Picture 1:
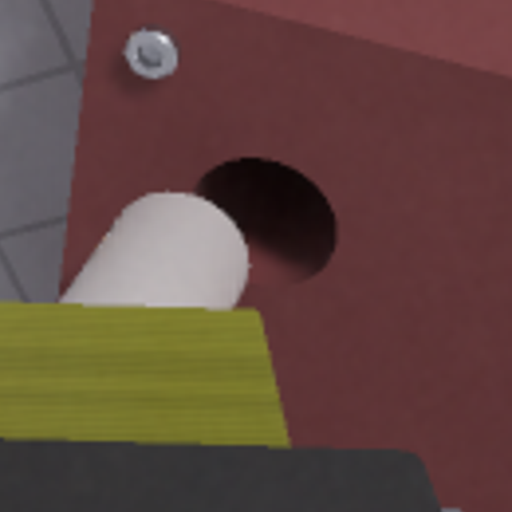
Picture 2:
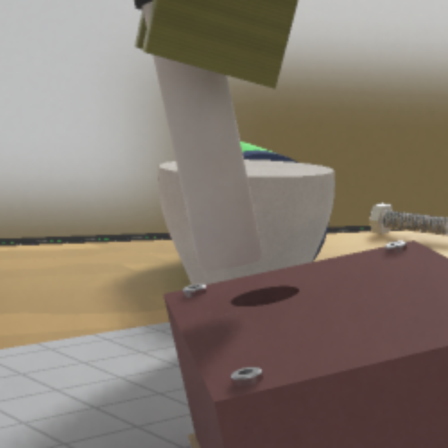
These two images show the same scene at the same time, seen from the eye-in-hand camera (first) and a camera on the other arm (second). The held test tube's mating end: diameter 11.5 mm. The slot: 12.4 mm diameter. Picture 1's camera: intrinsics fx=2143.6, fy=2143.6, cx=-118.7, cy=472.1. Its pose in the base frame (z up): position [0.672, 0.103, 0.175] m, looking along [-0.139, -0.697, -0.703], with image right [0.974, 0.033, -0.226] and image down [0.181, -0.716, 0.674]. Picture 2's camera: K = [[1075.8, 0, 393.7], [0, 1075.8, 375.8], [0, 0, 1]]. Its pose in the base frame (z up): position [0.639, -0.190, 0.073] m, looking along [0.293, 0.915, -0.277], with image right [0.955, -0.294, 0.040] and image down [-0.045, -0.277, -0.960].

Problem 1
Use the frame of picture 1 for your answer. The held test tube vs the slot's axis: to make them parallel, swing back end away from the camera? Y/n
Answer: Yes
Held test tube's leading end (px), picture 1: (182, 251)
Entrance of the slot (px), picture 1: (262, 223)
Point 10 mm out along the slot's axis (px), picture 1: (224, 293)
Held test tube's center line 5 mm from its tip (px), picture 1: (163, 281)
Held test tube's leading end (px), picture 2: (231, 264)
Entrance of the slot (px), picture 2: (264, 296)
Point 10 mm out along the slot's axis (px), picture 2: (254, 241)
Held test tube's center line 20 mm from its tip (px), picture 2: (207, 150)
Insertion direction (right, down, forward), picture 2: [0.15, 0.93, 0.33]
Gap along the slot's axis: 6.8 mm
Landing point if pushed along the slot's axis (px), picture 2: (239, 301)
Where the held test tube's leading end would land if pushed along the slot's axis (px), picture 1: (208, 205)
